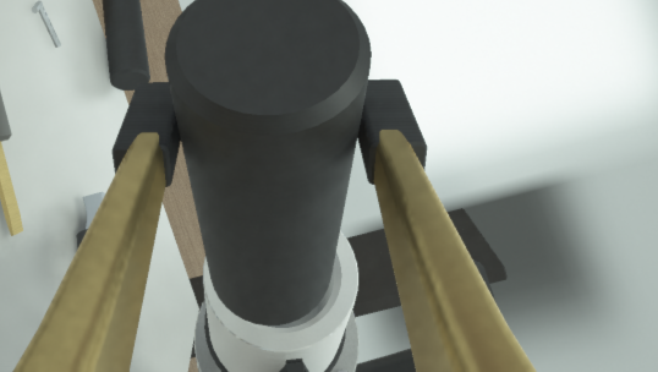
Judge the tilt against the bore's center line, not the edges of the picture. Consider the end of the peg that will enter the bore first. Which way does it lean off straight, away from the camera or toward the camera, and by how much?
Away from the camera, 2°
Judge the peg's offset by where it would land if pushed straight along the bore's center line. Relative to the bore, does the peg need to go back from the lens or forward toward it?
Back from the lens, 9 mm.
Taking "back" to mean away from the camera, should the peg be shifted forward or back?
back
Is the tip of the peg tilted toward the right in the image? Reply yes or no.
yes
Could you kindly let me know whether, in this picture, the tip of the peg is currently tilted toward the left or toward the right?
The tip is tilted toward the right.
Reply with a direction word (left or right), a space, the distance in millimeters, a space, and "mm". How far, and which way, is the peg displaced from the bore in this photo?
left 3 mm
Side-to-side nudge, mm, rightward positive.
3 mm
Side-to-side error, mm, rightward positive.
-3 mm
